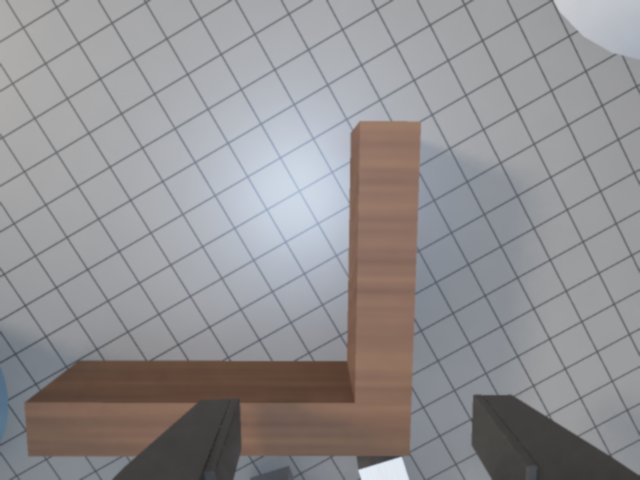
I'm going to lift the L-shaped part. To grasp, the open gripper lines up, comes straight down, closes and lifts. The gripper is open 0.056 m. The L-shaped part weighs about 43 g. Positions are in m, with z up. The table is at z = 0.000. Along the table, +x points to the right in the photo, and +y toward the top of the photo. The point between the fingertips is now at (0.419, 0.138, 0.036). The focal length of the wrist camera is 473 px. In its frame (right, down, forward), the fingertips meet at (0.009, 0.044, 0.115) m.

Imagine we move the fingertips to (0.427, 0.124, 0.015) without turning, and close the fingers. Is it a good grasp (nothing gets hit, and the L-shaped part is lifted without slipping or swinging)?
No

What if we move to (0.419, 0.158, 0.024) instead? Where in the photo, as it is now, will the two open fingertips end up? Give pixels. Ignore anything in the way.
(246, 329) and (459, 327)

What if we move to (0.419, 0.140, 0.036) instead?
(241, 417) and (471, 414)

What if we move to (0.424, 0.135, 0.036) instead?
(260, 436) and (489, 432)

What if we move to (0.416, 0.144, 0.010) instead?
(242, 360) and (431, 357)
